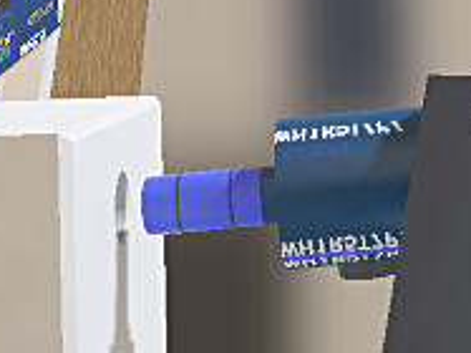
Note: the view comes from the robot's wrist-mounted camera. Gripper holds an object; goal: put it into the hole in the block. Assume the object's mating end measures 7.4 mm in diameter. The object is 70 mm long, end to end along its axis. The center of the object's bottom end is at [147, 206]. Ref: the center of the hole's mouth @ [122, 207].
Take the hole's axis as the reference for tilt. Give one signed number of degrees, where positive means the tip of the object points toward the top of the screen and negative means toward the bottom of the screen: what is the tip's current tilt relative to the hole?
-3
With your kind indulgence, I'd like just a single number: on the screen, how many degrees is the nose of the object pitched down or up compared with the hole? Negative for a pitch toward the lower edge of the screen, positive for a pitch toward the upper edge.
-3°
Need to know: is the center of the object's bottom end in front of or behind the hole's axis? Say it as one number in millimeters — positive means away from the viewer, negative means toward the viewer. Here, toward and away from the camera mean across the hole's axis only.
0.0
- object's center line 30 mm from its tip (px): [383, 184]
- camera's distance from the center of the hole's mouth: 14.0 cm
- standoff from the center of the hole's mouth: 3.1 mm
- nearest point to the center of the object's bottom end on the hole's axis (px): [147, 206]
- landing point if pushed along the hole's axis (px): [122, 207]
